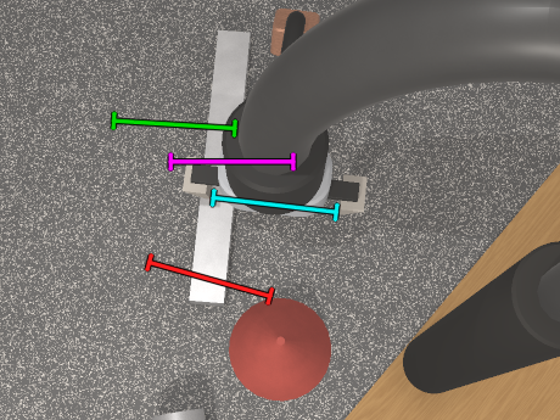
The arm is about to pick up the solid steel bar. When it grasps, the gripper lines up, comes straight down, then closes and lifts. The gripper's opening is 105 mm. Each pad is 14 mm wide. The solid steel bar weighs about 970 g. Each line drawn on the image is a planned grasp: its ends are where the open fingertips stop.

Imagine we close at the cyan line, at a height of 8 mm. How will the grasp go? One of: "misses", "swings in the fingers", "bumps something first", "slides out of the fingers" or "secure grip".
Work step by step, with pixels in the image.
Open fingertips: [213, 197] and [336, 212]
Way in: a finger hits the solid steel bar at [211, 201].
Answer: bumps something first
